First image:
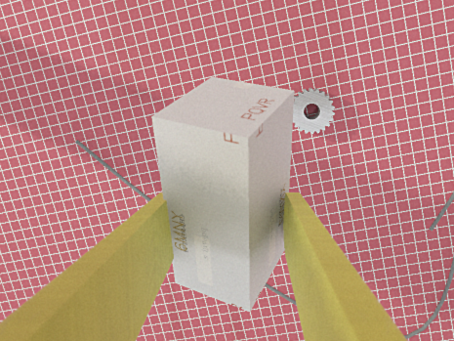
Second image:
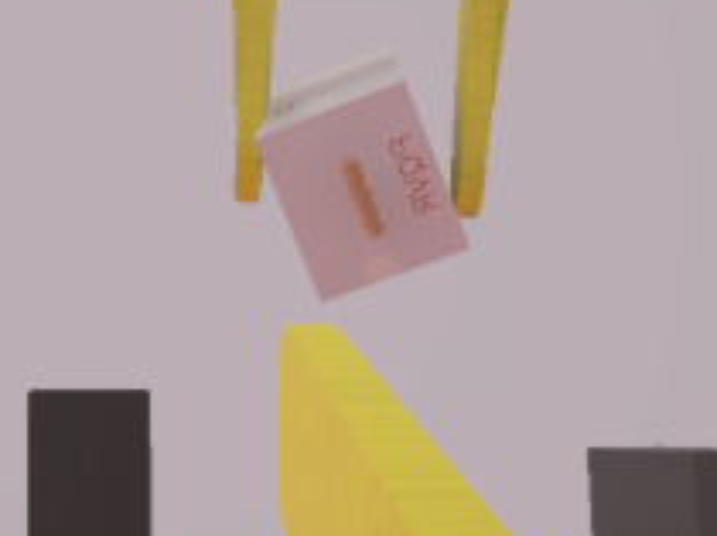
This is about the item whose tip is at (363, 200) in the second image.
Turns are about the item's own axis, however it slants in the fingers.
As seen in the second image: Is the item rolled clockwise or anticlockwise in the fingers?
Anticlockwise
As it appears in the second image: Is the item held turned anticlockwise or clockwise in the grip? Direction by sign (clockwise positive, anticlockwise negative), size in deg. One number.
-25
